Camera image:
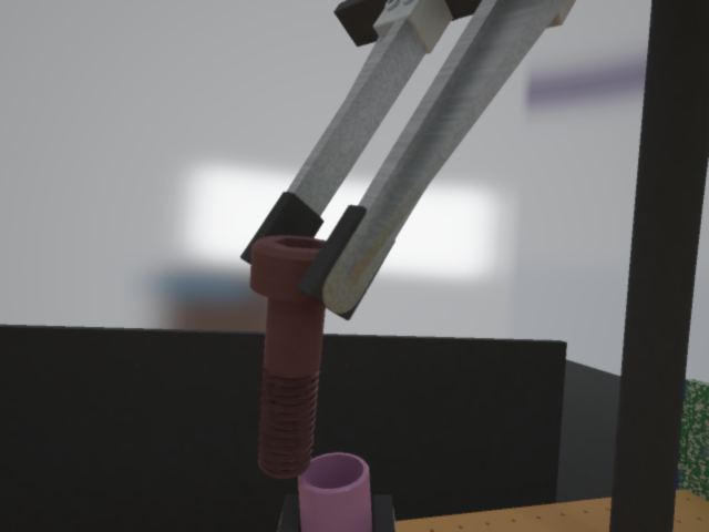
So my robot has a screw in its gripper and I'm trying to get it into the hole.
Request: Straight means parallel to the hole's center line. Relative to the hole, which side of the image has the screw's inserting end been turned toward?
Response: Left
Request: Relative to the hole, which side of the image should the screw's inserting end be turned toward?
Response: Right
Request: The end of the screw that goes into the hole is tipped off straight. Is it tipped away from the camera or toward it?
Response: away
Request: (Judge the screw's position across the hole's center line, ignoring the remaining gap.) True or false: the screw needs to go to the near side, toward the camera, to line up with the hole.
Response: True
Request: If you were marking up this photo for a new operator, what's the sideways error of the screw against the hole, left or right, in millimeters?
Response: Left, 13.9 mm
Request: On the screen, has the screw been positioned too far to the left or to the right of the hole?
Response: It has been positioned too far to the left.
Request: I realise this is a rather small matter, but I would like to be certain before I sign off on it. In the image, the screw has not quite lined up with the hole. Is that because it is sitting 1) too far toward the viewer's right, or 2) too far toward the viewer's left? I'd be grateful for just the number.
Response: 2
